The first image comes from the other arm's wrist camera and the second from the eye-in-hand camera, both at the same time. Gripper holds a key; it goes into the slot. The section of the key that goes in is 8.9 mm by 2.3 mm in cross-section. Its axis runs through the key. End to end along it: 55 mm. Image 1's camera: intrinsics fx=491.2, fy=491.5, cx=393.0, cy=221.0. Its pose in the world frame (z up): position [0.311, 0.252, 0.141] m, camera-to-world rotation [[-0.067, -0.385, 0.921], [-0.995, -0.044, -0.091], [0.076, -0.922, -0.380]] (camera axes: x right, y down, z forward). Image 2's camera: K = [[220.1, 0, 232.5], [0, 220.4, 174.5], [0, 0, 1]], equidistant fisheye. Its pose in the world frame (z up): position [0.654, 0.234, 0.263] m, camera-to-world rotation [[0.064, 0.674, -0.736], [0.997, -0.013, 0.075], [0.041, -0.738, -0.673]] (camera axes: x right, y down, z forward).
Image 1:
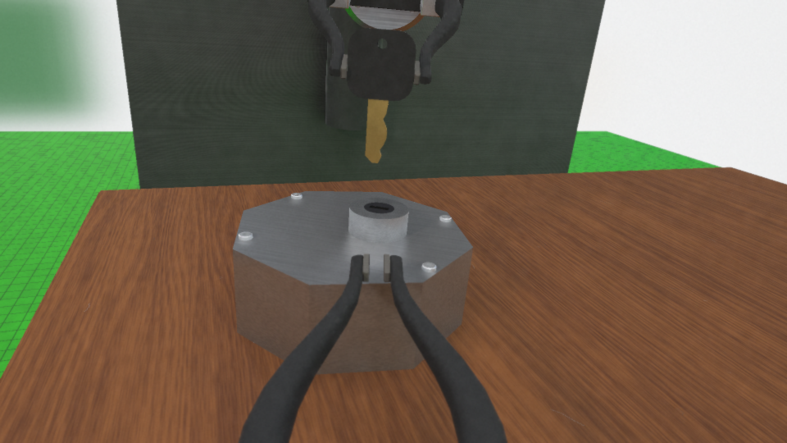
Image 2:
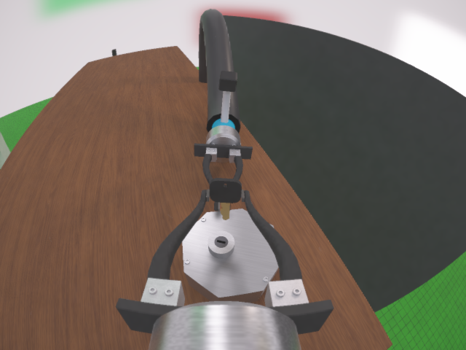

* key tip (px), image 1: [374, 162]
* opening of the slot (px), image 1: [379, 207]
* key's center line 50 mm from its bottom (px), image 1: [382, 42]
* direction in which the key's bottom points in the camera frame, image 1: [-0.08, 0.92, 0.38]
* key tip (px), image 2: [224, 219]
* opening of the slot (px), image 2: [221, 241]
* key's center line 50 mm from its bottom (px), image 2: [225, 184]
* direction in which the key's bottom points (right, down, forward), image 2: [-0.04, 0.74, 0.67]
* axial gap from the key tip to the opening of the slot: 26 mm
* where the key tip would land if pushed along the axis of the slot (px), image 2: [224, 232]
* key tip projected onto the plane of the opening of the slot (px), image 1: [371, 216]
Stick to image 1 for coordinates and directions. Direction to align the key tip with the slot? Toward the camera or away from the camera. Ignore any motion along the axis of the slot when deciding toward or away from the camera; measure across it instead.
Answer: away
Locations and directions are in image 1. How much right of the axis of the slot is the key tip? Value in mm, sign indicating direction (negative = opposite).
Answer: -3
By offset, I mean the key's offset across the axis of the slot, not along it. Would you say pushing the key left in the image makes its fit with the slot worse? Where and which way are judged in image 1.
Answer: Yes
